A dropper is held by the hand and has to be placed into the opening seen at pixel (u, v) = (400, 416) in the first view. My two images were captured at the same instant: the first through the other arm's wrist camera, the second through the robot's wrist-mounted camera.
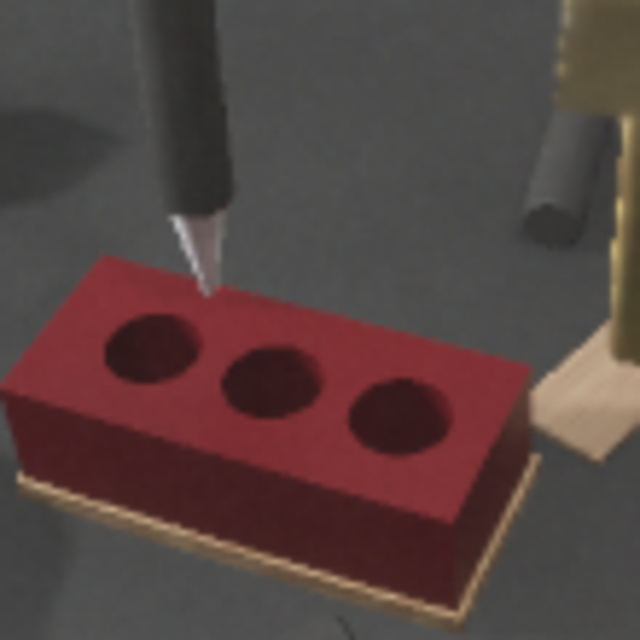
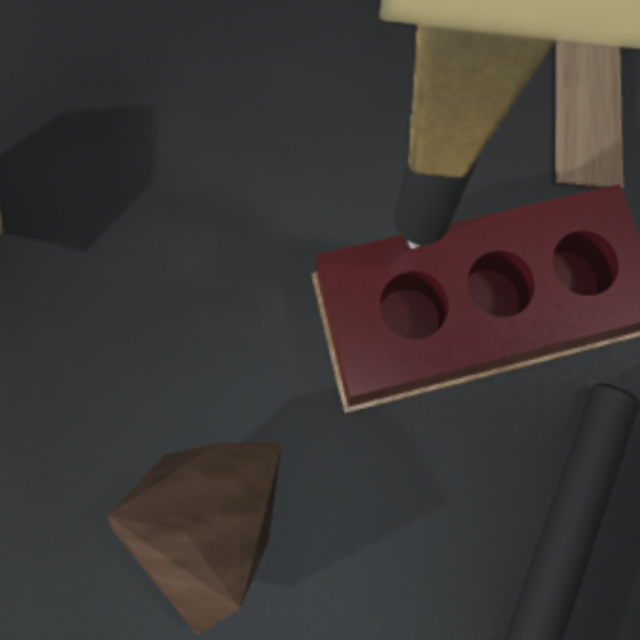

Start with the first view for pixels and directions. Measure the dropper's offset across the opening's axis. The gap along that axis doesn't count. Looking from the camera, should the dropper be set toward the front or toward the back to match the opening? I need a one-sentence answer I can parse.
It should be set toward the front.
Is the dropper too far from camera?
Yes
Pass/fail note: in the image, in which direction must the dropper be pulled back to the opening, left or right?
Right
